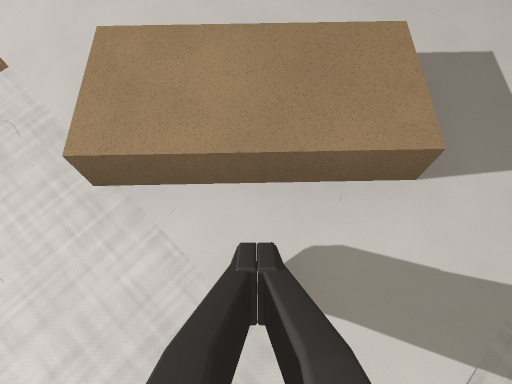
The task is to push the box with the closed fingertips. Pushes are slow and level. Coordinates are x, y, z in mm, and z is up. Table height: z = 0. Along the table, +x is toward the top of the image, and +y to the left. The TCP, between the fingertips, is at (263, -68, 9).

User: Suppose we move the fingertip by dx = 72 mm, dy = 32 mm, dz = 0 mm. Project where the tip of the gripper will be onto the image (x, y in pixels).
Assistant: (202, 143)

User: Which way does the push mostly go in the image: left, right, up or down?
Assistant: up

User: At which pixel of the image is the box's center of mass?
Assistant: (253, 101)

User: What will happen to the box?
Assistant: It slides, and turns clockwise by about 15° (seen from above).

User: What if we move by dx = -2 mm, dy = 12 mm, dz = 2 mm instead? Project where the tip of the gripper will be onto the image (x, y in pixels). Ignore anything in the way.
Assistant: (231, 271)
